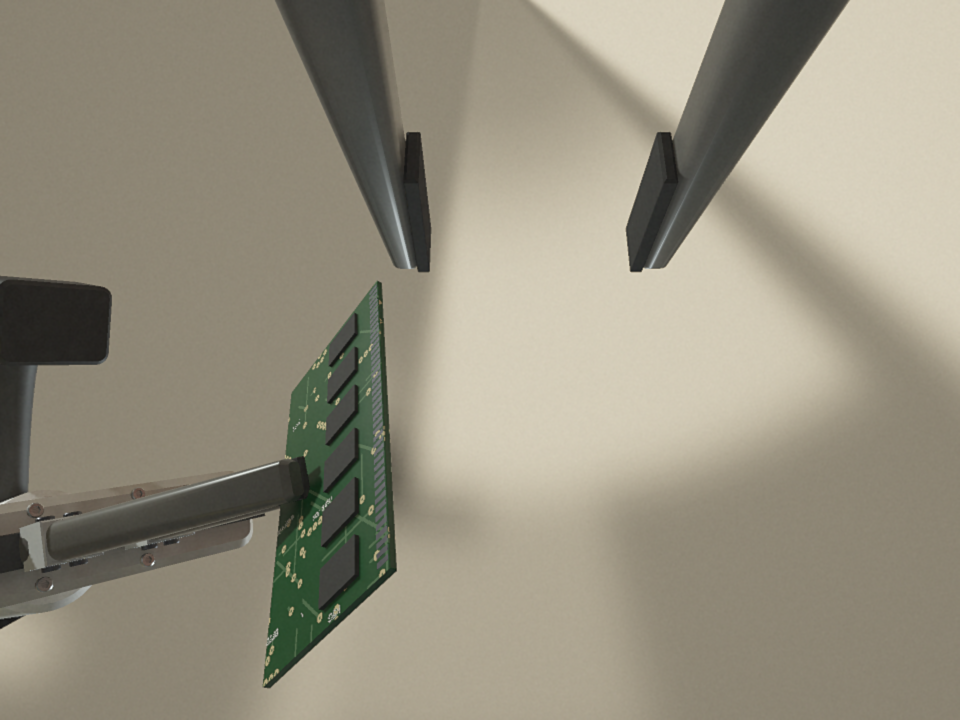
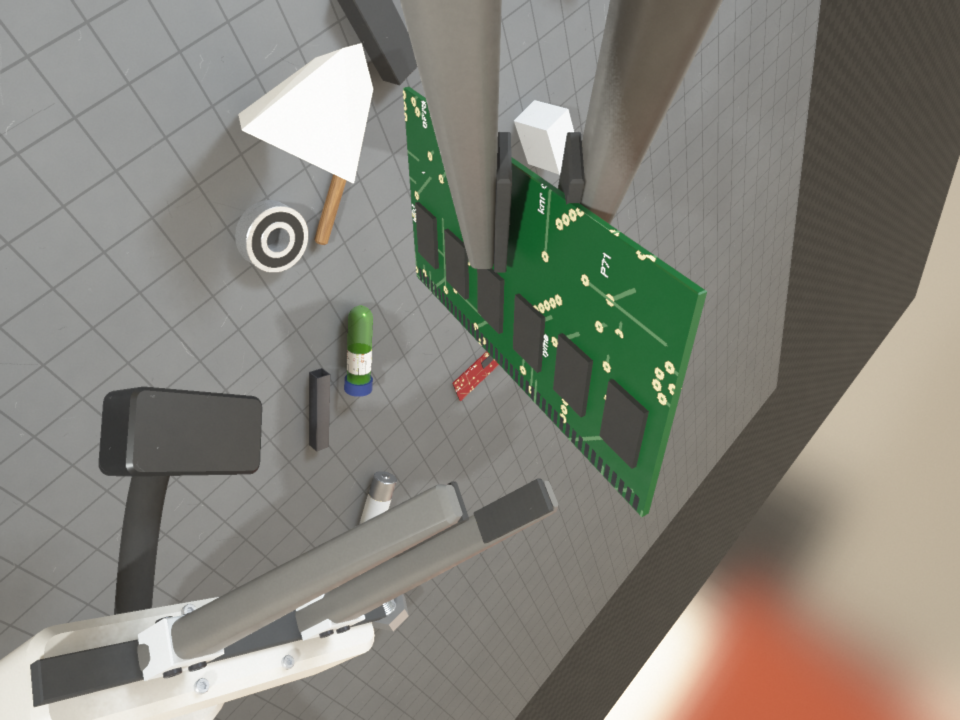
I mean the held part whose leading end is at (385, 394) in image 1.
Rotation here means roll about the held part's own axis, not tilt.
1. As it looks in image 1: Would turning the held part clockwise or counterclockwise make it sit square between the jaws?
Counterclockwise
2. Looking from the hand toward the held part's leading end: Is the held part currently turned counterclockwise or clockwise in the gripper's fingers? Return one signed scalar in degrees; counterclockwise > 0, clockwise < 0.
31
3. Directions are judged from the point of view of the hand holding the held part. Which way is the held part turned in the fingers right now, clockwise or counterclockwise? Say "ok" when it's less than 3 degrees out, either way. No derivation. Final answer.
Counterclockwise
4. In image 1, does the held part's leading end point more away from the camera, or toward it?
Toward
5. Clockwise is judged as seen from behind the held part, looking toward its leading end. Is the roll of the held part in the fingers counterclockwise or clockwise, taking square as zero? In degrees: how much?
Counterclockwise, 31 degrees
